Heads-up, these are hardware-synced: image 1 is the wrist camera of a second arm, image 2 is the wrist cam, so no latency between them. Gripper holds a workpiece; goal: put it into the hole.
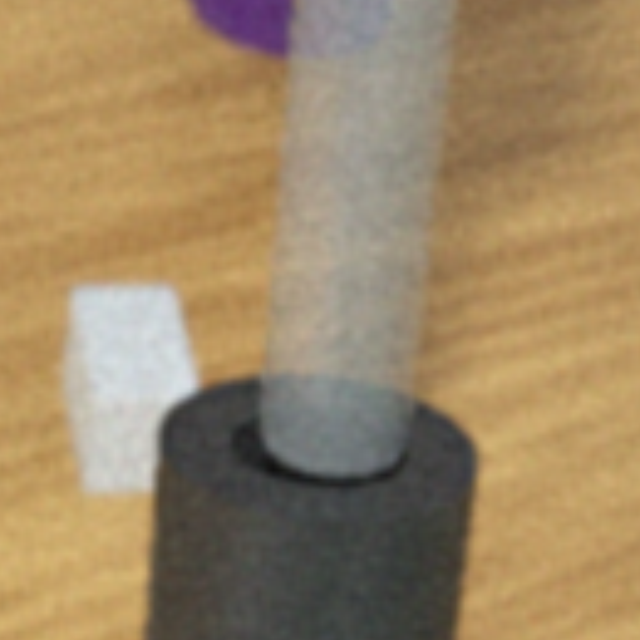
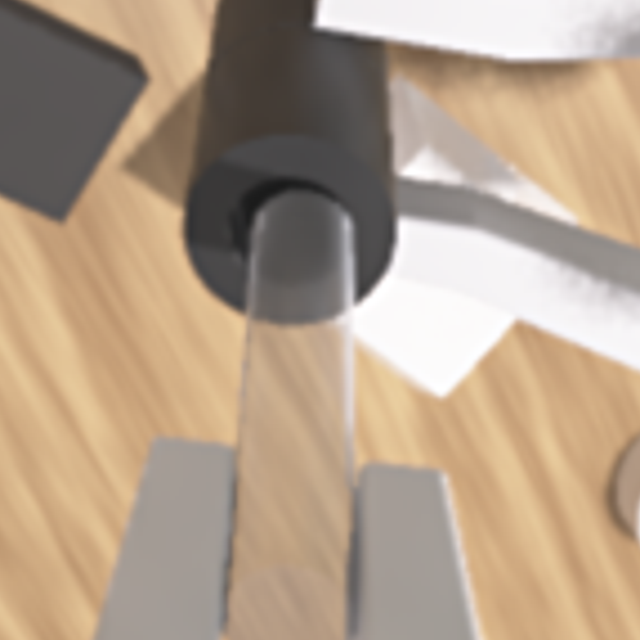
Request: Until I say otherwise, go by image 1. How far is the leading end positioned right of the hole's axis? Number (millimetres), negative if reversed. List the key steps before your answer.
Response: Leading end at [331, 444], hole at [318, 442]
Gap along the axis ≈ 0.5 mm
Pushed straight in, it lands at [331, 451]
Its miss has a component of 14.1 px right
Scale that way ≈ 15.11 px/mm
Offset = 14.1 / 15.11 = 0.9 mm
Final answer: +0.9
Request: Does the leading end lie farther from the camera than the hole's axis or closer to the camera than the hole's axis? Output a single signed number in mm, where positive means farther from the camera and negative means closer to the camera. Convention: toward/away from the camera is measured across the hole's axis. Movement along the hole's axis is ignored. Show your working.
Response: Image 1: leading end at [331, 444], hole at [318, 442]
Image 2: leading end at [302, 229], hole at [289, 232]
Let g be the gap along the axis, d the offset away from image 1's camera, and s the offset to the right in image 1
s ≈ 0.9 mm
In image 1 it looks 0.0 mm out along the axis: 0.89 g + 0.45 d = 0.0
In image 2 it looks 1.3 mm across the axis (right is positive): -0.98 d + 0.19 s = 1.3
Solving: g = 0.6 mm, d = -1.2 mm
Final answer: -1.2
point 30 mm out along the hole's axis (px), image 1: [360, 6]
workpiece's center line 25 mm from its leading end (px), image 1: [368, 83]
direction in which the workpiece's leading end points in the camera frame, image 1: [-0.06, 0.93, 0.37]
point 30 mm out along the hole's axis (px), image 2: [280, 410]
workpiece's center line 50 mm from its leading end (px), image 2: [290, 565]
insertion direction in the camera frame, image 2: [0.07, -0.36, 0.93]
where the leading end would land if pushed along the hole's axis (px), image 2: [303, 227]
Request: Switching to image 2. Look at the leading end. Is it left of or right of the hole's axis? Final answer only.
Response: right
